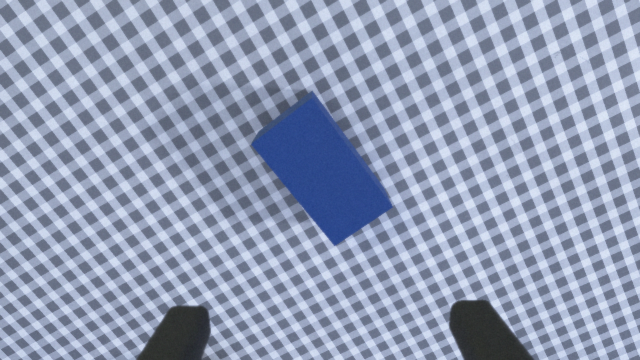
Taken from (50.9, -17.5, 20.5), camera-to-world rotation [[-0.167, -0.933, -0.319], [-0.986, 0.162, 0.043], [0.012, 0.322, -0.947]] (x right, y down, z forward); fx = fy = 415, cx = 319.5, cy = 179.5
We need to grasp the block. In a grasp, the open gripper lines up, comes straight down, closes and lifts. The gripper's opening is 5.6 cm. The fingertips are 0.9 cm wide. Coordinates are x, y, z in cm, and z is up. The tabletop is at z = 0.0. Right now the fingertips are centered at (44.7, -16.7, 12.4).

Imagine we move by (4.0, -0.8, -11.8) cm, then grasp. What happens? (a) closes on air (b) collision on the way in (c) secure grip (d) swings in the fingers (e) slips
e
